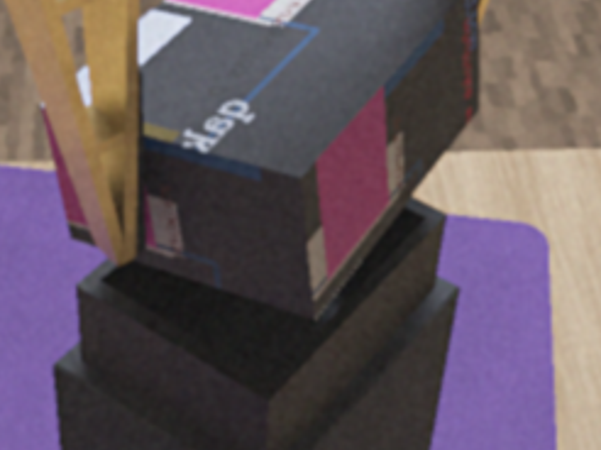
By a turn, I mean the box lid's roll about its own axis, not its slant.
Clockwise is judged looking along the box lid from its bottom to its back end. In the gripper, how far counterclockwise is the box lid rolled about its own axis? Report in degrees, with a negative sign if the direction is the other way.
-19
